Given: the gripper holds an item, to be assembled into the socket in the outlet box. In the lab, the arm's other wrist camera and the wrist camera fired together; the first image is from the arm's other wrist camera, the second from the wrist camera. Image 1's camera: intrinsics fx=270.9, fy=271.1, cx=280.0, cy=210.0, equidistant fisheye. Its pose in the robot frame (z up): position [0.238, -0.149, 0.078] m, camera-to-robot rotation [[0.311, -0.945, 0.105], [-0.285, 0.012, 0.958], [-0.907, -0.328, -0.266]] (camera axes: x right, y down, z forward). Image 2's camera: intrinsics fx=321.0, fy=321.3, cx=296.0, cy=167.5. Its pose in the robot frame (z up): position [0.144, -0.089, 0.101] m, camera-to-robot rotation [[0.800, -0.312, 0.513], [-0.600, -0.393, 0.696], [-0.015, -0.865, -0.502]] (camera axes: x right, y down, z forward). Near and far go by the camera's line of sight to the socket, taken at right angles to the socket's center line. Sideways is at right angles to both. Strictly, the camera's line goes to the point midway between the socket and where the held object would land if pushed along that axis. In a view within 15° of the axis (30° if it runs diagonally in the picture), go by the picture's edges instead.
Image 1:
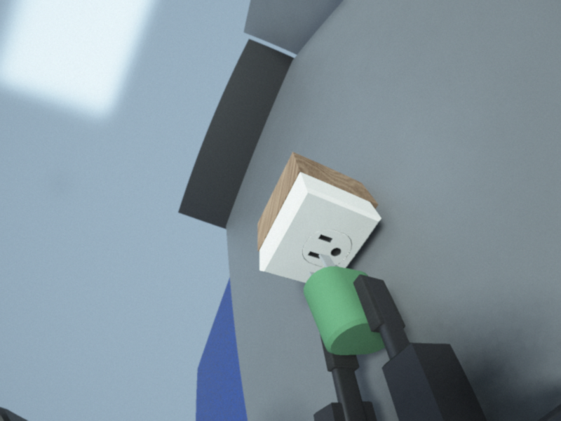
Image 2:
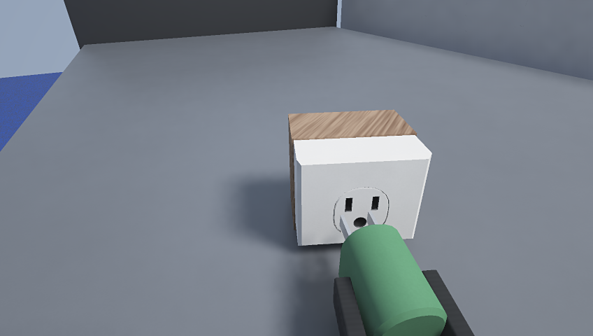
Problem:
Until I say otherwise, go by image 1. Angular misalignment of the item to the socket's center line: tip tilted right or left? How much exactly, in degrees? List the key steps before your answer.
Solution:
Tip at [326, 265]
50 mm back along its center line: [363, 333]
If it were straight, that would be at [348, 340]
The difference has a component of 16.9 px right
At about 2.3 px/mm, that's 16.9 / 2.3 = 7.3 mm
Its tail end leans asin(7.3 / 50) = 8° that way, so its tip points left
=> Left, 8°
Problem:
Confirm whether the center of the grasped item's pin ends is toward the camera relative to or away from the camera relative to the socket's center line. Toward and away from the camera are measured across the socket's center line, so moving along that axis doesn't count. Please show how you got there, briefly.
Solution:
Image 1: tip at [326, 265], socket at [327, 249]
Image 2: tip at [354, 225], socket at [361, 212]
Let g be the gap along the axis, d the offset away from image 1's camera, and s the offset to the right in image 1
s ≈ -3.7 mm
In image 1 it looks 8.6 mm out along the axis: 0.65 g + 0.76 d + 0.01 s = 8.6
In image 2 it looks -5.1 mm across the axis (right is positive): -0.93 d + 0.38 s = -5.1
Solving: g = 8.6 mm, d = 4.0 mm
=> Away
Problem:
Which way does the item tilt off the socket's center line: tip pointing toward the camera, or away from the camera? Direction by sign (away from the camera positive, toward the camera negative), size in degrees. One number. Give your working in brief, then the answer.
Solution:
If it were straight, the item would be seen about 44° from end-on
It's seen about 44° from end-on
Its tail end leans 44 - 44 = 0°
=> 0
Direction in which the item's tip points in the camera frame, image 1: [-0.21, -0.44, 0.87]
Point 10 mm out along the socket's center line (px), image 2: [366, 226]
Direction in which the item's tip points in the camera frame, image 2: [-0.18, -0.58, 0.80]
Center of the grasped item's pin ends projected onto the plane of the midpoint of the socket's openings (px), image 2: [349, 213]
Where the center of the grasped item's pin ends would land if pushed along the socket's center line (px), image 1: [323, 256]
